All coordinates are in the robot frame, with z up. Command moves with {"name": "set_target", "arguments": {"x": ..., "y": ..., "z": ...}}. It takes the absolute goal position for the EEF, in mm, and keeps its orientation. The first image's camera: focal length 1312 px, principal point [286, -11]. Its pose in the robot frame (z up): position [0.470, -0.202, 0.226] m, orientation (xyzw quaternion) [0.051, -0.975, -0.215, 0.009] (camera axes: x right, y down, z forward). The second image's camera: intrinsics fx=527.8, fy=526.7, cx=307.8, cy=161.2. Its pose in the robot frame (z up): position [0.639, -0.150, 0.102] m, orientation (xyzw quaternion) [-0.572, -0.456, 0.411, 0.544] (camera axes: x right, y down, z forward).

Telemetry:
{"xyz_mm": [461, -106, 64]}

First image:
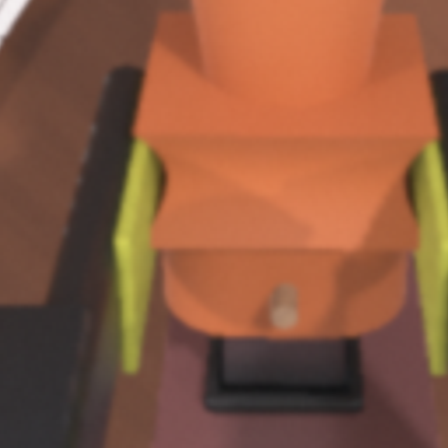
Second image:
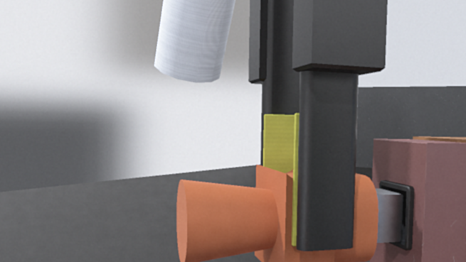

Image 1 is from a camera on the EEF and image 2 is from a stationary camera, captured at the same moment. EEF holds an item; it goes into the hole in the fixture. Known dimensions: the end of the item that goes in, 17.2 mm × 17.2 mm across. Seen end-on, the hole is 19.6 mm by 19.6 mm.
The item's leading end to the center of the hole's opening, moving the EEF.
{"name": "set_target", "arguments": {"x": 461, "y": -106, "z": 64}}
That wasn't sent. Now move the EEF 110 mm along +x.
{"name": "set_target", "arguments": {"x": 571, "y": -106, "z": 64}}
